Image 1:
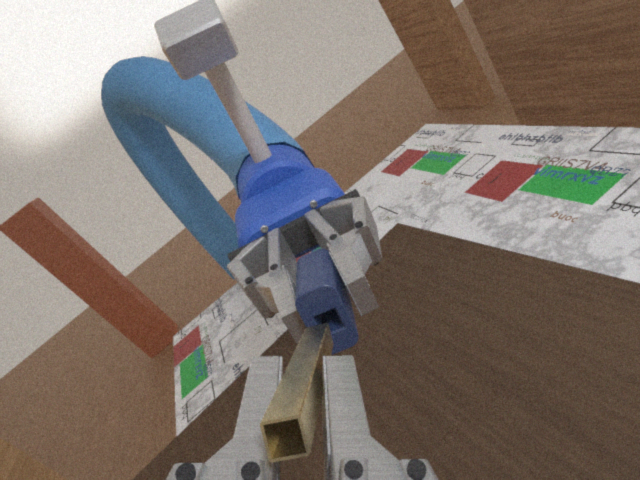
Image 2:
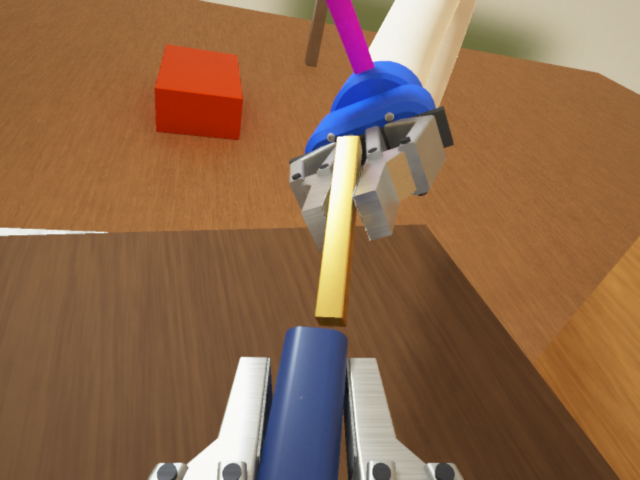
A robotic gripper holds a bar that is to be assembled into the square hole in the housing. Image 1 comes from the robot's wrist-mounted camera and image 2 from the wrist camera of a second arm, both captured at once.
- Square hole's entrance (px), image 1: (328, 323)
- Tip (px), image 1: (319, 336)
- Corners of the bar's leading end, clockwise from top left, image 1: (305, 327), (328, 322), (333, 345), (310, 350)
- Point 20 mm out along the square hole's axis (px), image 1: (331, 348)
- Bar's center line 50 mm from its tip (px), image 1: (303, 383)
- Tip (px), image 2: (330, 321)
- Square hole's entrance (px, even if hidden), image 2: (316, 358)
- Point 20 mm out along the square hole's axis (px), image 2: (322, 311)
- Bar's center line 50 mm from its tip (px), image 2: (343, 204)
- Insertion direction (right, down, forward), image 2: [-0.11, 0.69, -0.71]
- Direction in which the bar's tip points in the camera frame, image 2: [-0.11, 0.87, -0.47]
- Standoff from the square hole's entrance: 13.2 mm
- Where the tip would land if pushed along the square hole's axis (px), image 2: (326, 354)
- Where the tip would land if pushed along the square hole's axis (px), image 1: (318, 320)

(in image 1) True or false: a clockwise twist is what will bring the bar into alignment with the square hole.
False

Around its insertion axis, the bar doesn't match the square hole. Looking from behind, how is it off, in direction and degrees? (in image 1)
Clockwise by 10°

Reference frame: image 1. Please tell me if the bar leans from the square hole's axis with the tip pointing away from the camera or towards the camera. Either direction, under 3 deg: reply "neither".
Away

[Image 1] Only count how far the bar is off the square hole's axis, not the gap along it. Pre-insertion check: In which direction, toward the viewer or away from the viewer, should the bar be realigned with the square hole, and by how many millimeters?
Away from the viewer, 1.8 mm

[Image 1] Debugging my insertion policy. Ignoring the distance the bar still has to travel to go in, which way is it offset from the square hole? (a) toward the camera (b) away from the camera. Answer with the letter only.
a

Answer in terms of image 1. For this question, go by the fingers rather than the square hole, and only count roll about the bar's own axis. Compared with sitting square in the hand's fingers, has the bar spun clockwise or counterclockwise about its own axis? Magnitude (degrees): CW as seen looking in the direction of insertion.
Counterclockwise, 14 deg

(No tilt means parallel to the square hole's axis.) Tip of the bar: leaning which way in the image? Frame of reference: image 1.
Right

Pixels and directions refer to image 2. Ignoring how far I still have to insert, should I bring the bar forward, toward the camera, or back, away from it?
I should bring it back.
